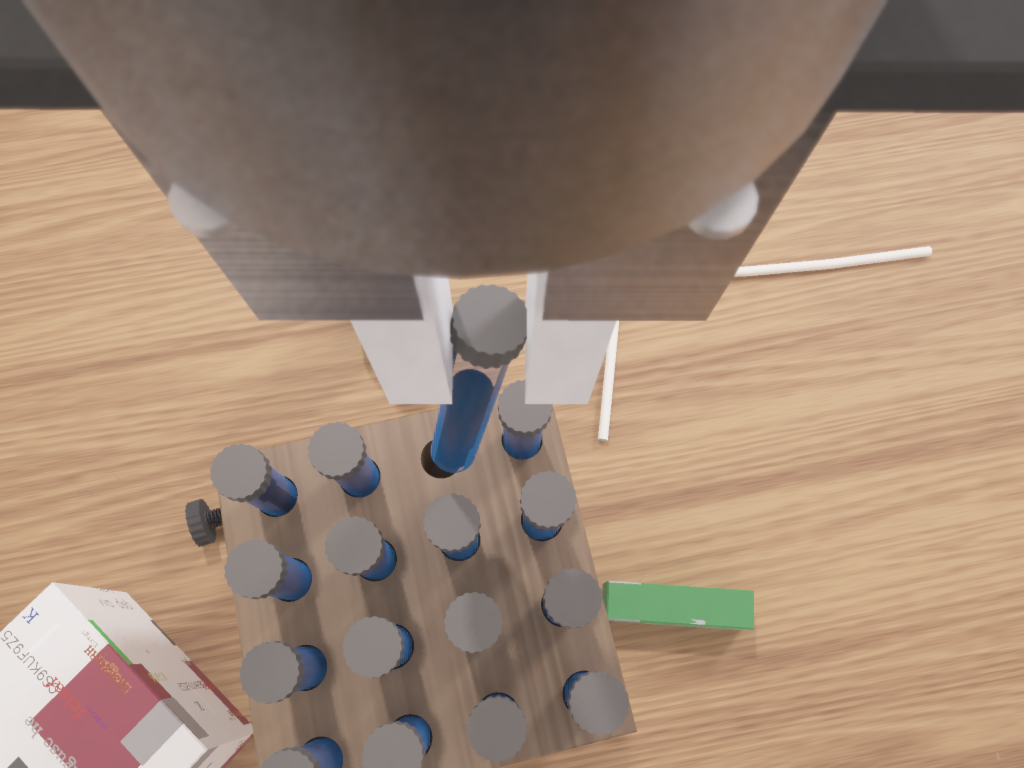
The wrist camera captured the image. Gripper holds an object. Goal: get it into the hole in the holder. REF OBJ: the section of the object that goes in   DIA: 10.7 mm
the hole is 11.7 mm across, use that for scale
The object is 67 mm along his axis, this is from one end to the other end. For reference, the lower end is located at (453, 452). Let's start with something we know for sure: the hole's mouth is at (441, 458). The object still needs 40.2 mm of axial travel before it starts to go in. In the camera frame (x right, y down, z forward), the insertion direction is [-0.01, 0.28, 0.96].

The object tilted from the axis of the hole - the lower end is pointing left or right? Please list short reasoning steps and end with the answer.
Lower end at (453, 452)
50 mm back along its center line: (479, 361)
If it were straight, that would be at (438, 395)
The difference has a component of 40.4 px right
At about 5.47 px/mm, that's 40.4 / 5.47 = 7.4 mm
Its upper end leans asin(7.4 / 50) = 9° that way, so its lower end points left
Final answer: left
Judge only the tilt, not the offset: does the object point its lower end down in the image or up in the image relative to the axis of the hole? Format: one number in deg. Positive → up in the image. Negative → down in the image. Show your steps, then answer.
Lower end at (453, 452)
50 mm back along its center line: (479, 361)
If it were straight, that would be at (438, 395)
The difference has a component of 35.8 px up in the image
At about 5.24 px/mm, that's 35.8 / 5.24 = 6.8 mm
Its upper end leans asin(6.8 / 50) = 8° that way, so its lower end points down in the image
Final answer: -8
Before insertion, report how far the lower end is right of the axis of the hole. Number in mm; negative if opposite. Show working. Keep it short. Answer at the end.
Lower end at (453, 452), hole at (441, 458)
Gap along the axis ≈ 40.2 mm
Pushed straight in, it lands at (460, 482)
Its miss has a component of 19.9 px right
Scale that way ≈ 3.58 px/mm
Offset = 19.9 / 3.58 = 5.6 mm
Final answer: +5.6
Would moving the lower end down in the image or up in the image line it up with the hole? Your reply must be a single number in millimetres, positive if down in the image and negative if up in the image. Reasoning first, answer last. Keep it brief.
Lower end at (453, 452), hole at (441, 458)
Gap along the axis ≈ 40.2 mm
Pushed straight in, it lands at (460, 482)
Its miss has a component of 24.2 px down in the image
Scale that way ≈ 3.53 px/mm
Offset = 24.2 / 3.53 = 6.9 mm
Final answer: -6.9
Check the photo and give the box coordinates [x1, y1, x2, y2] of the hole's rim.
[420, 437, 462, 478]
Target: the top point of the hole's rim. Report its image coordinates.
(441, 437)
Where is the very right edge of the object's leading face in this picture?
(473, 453)
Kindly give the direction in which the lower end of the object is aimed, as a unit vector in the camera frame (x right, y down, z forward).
[-0.16, 0.40, 0.90]
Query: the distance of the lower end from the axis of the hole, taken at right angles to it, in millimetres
8.8 mm
